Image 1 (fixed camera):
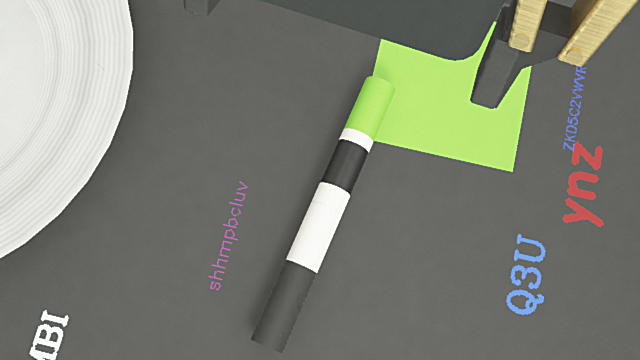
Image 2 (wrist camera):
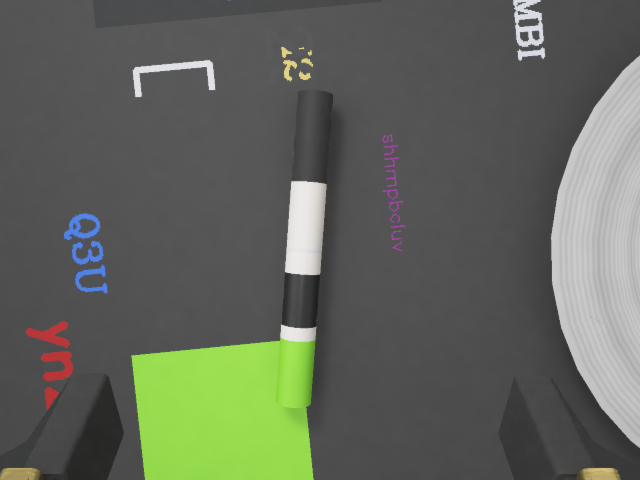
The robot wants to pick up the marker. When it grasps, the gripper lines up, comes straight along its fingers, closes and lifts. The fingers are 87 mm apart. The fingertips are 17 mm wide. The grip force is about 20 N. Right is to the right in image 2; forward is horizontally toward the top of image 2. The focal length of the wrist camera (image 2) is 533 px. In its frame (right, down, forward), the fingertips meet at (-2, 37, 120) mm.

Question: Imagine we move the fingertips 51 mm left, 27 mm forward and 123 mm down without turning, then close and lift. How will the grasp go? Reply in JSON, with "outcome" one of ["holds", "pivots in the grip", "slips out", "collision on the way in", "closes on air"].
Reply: {"outcome": "collision on the way in"}

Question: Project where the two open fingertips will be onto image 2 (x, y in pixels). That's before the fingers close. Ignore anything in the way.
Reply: (103, 254) and (296, 255)
